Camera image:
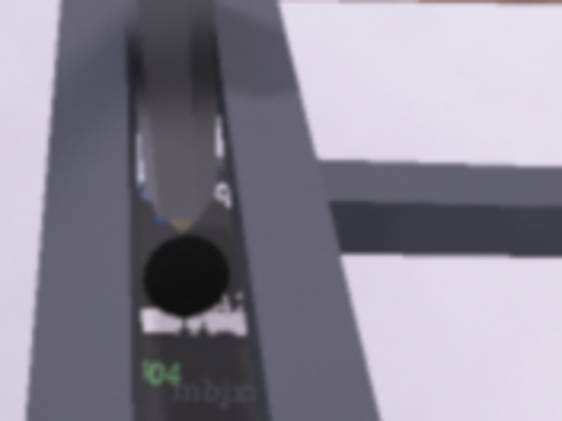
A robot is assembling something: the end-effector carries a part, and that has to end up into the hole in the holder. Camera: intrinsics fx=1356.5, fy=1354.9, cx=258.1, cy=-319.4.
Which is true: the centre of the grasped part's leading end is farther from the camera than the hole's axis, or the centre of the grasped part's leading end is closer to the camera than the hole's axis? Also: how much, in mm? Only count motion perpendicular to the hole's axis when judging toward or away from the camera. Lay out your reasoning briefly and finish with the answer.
Leading end at [183, 229], hole at [186, 275]
Gap along the axis ≈ 3.1 mm
Pushed straight in, it lands at [184, 241]
Its miss has a component of 34.4 px farther from the camera
Scale that way ≈ 7.42 px/mm
Offset = 34.4 / 7.42 = 4.6 mm
=> Farther, 4.6 mm
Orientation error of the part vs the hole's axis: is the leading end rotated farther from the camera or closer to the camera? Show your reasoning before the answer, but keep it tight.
If it were straight, the part would be seen about 29° from end-on
It's seen about 20° from end-on
Its back end leans 29 - 20 = 9° closer to the camera, so its leading end points farther from the camera
=> Farther
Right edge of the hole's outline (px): [229, 270]
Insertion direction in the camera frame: [0.01, 0.78, 0.63]
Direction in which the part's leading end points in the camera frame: [-0.02, 0.67, 0.74]
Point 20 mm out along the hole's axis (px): [178, 190]
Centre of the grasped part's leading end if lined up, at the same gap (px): [185, 263]
